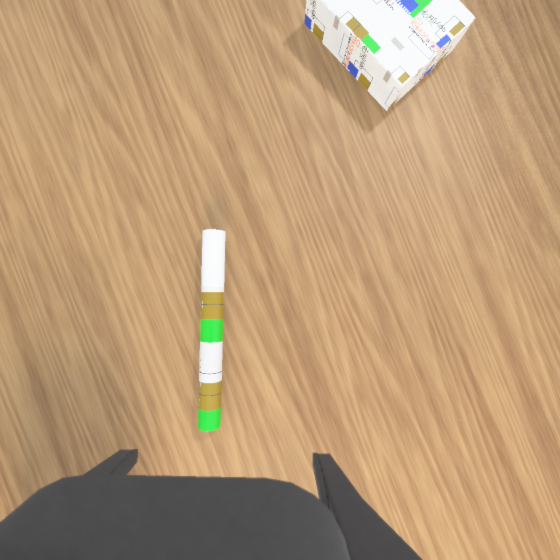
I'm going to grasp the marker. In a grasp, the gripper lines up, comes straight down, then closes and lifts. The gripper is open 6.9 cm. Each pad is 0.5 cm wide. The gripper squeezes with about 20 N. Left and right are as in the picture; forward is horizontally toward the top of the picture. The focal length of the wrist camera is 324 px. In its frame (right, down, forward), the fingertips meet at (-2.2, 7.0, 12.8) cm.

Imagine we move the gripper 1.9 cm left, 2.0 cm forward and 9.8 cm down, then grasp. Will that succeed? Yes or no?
No
